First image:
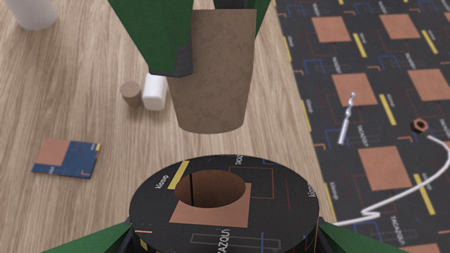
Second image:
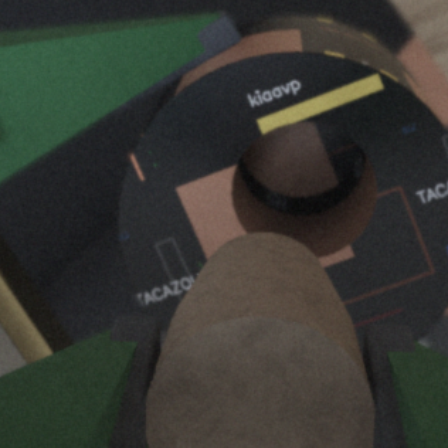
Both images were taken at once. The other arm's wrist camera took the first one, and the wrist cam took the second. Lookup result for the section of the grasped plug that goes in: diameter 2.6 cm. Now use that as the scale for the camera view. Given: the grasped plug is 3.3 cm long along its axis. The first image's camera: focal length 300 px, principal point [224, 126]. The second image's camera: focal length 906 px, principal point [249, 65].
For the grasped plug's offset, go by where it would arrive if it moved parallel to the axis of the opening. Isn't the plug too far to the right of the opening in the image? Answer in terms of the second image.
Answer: No
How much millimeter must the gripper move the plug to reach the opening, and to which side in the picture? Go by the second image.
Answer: 7.0 mm to the right
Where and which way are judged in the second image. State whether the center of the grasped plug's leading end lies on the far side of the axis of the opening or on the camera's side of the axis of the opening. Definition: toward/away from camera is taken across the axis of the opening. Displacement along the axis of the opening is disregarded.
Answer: far side
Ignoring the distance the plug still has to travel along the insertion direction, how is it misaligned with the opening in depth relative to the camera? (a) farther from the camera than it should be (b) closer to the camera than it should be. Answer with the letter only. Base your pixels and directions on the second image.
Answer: a
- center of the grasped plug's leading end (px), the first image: [211, 122]
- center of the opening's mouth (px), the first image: [210, 186]
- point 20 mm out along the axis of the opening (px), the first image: [208, 137]
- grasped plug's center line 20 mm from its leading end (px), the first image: [208, 57]
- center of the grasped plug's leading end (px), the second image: [263, 294]
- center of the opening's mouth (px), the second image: [303, 192]
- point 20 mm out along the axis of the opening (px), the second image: [307, 235]
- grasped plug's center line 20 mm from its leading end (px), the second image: [261, 364]
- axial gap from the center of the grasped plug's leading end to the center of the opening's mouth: 29.0 mm
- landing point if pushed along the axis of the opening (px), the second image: [266, 221]
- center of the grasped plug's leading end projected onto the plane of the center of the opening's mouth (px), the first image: [214, 200]
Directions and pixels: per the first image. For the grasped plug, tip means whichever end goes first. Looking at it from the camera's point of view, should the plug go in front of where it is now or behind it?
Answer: behind
